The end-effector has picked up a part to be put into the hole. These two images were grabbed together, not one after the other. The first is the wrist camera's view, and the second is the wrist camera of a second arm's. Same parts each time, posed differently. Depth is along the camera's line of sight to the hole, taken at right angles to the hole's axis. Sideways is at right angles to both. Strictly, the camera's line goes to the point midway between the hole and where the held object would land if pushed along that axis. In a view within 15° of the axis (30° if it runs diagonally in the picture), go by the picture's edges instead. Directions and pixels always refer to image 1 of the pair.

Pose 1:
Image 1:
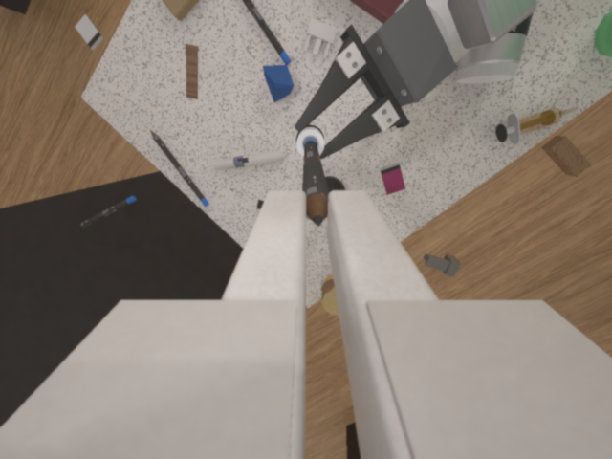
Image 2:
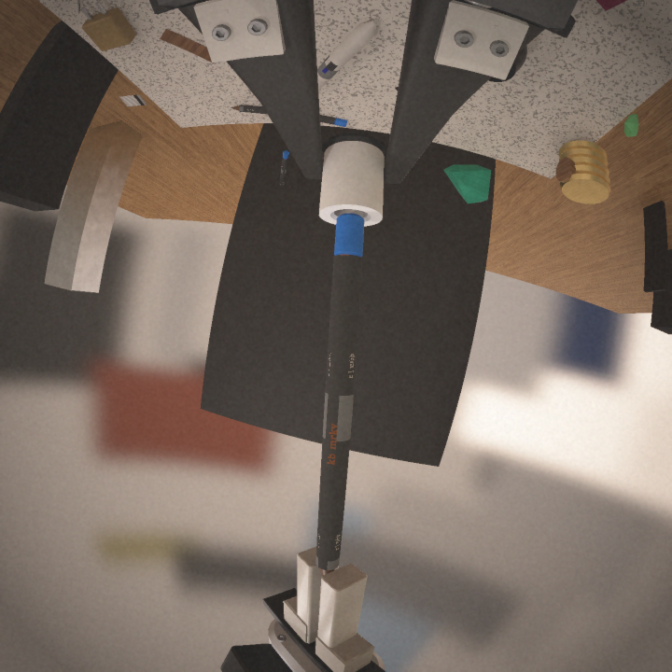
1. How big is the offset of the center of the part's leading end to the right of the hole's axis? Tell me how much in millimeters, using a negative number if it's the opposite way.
0.0
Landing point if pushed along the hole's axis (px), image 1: (310, 144)

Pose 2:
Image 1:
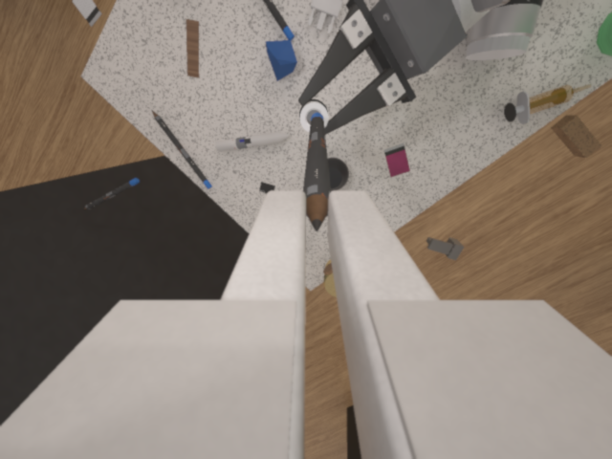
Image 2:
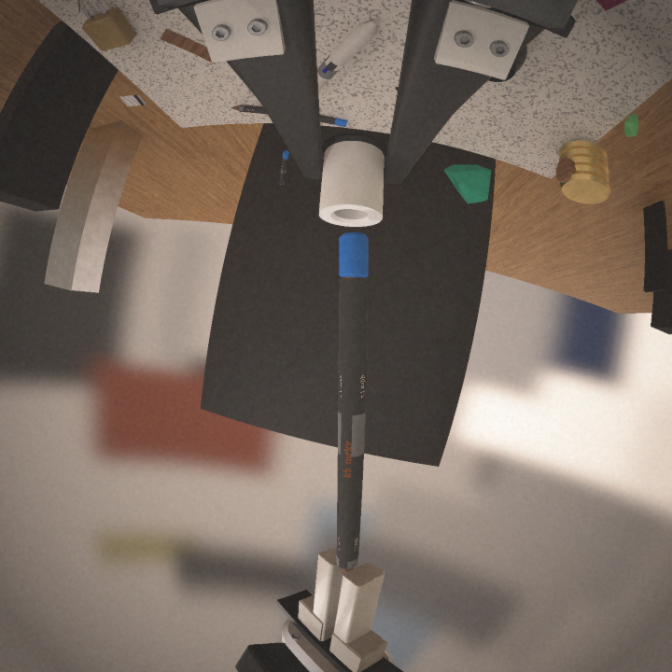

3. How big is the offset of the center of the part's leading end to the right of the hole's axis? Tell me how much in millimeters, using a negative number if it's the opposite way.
+2.2
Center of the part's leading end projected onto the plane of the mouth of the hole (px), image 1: (317, 118)

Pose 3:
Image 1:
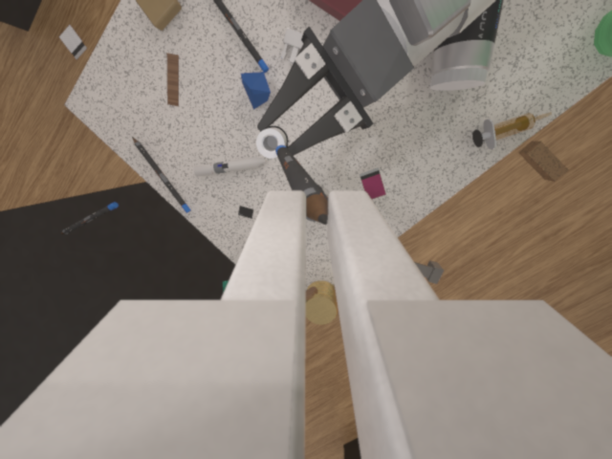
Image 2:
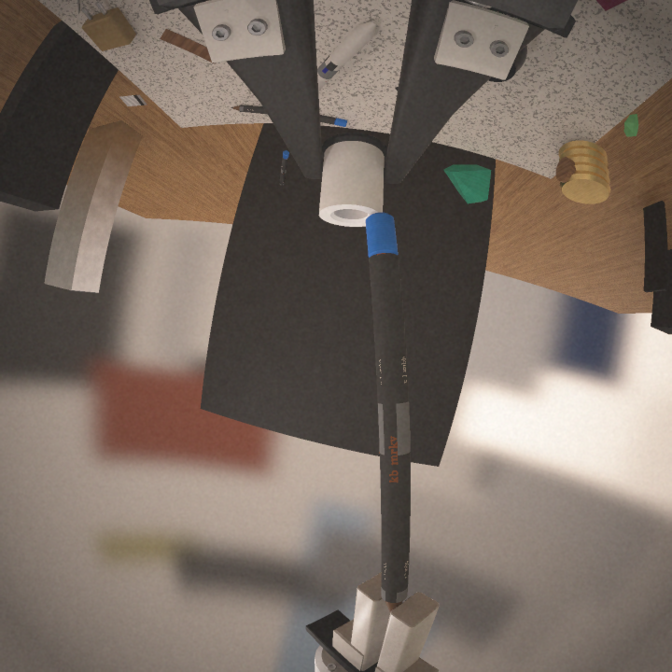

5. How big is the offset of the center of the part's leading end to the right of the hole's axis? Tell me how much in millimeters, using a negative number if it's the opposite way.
+8.5
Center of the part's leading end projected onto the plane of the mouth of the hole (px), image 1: (281, 150)

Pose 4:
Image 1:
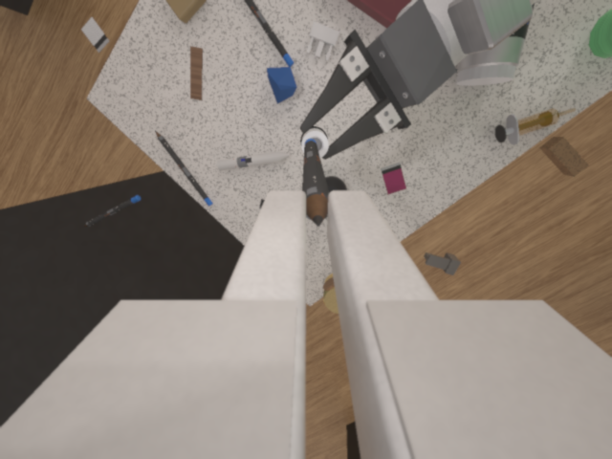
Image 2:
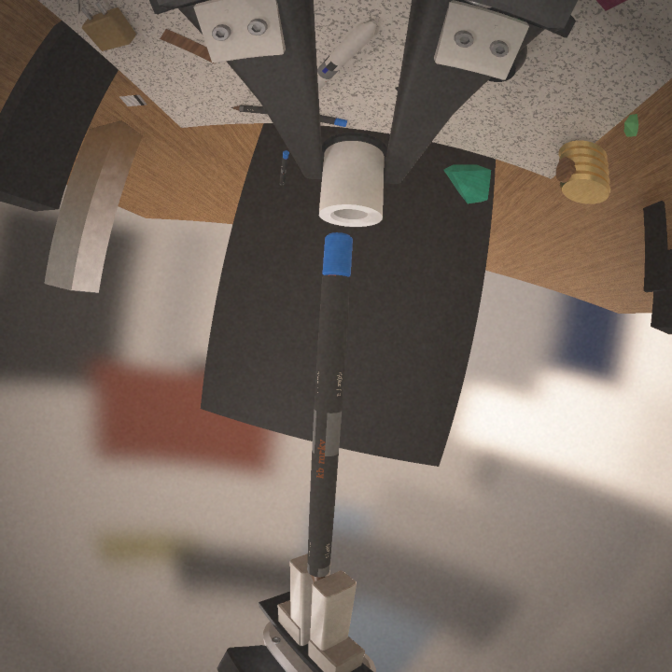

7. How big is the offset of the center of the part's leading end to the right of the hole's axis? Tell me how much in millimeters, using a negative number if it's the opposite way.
-3.7
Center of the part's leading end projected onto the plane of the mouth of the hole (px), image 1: (310, 143)

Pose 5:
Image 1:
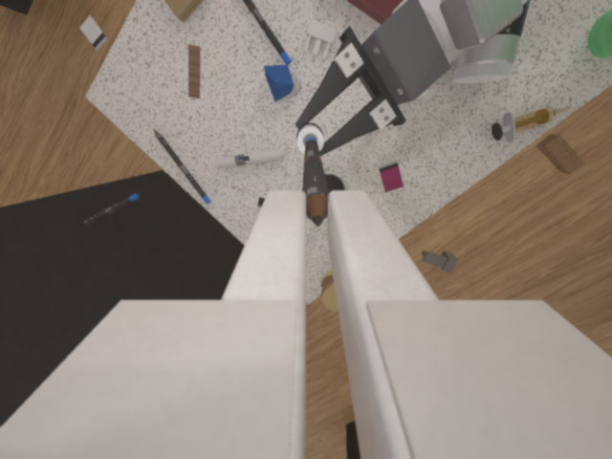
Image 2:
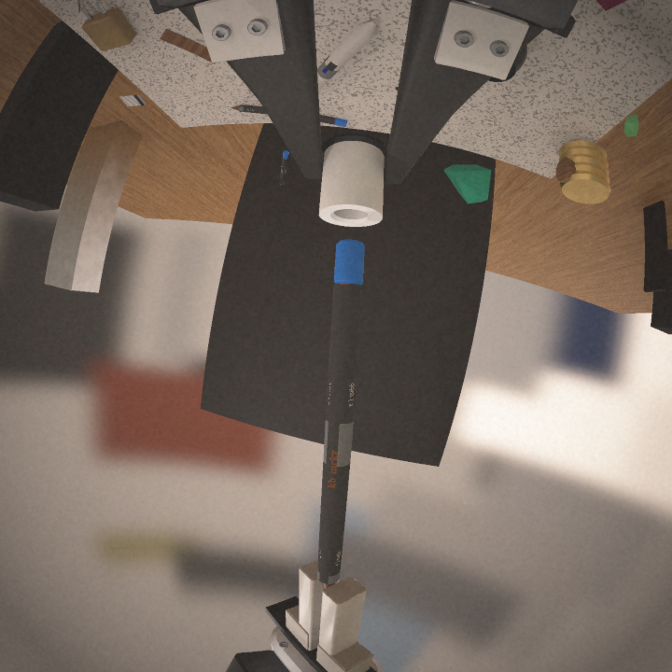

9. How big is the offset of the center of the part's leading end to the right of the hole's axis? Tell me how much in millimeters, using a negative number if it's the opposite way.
+0.6
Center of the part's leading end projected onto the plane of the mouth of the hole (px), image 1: (311, 141)

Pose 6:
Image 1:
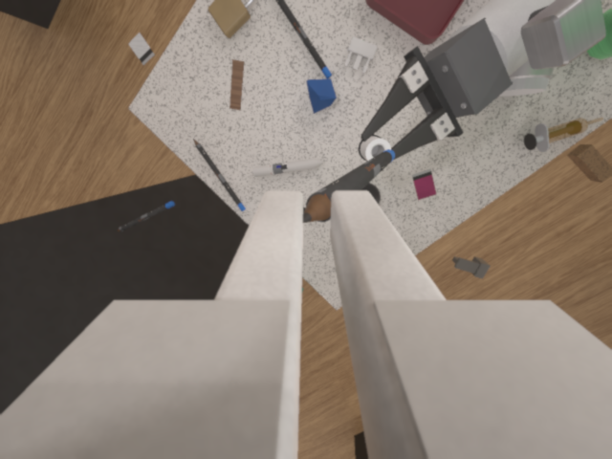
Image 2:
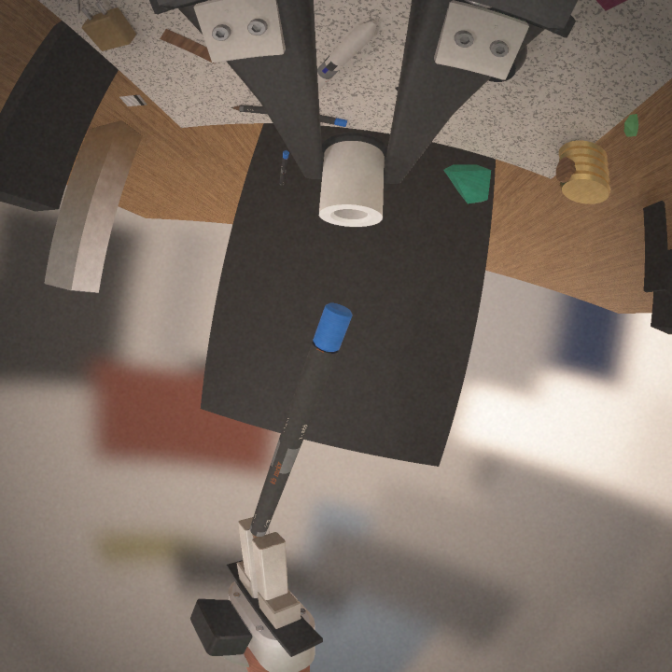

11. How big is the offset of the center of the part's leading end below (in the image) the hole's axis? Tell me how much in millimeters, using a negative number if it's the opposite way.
-1.0
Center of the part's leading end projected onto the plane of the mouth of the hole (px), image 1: (377, 150)
